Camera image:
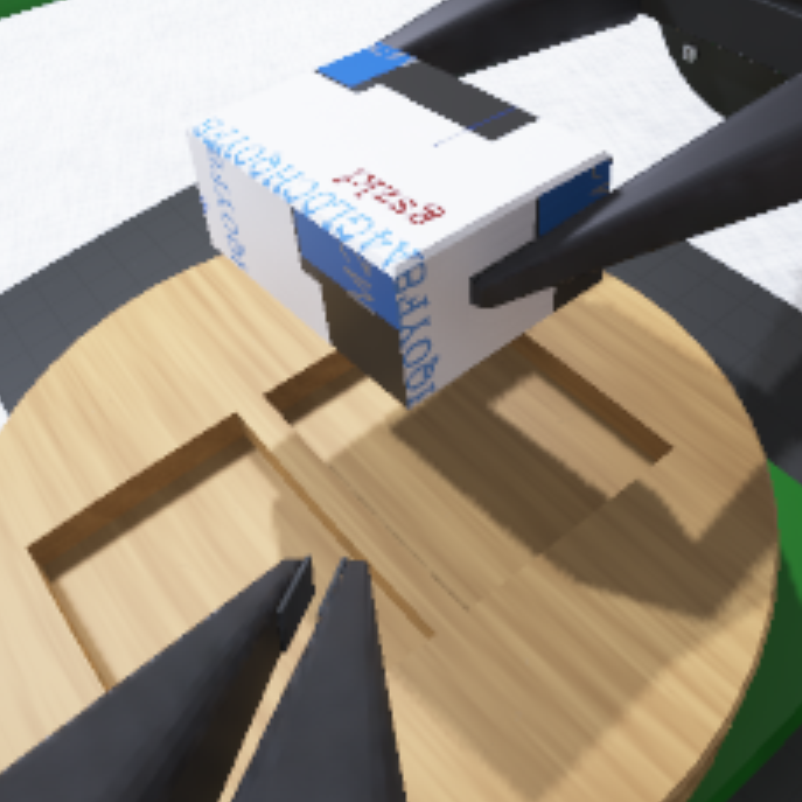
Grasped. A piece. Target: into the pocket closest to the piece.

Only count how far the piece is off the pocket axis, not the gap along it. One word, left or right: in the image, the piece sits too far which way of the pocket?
left
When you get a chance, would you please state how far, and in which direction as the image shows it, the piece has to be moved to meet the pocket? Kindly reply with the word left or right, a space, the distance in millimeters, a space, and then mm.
right 7 mm
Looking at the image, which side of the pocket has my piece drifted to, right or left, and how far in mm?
Left, 7 mm
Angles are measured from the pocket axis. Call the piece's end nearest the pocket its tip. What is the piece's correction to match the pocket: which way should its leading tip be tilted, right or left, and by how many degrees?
Right, 2.3 degrees
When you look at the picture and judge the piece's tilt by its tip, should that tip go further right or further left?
The tip should go further right.
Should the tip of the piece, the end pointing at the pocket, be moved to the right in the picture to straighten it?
Yes
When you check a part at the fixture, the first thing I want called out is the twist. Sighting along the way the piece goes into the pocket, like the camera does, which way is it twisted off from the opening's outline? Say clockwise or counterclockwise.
counterclockwise
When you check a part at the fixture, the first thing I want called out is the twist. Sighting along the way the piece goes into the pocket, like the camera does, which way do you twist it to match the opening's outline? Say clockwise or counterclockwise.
clockwise
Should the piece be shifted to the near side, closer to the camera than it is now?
Yes
